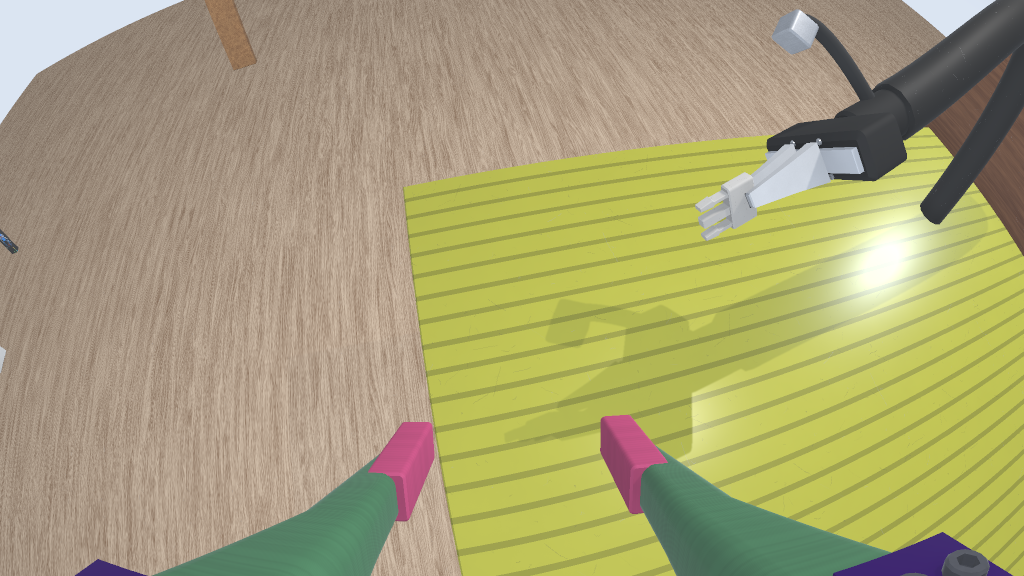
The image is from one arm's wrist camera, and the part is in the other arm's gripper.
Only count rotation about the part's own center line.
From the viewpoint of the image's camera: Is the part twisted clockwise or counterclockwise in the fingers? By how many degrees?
26° clockwise

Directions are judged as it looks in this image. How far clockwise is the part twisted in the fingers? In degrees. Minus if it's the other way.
26

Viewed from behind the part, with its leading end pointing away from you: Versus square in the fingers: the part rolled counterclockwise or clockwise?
counterclockwise

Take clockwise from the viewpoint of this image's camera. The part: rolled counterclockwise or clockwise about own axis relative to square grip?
clockwise
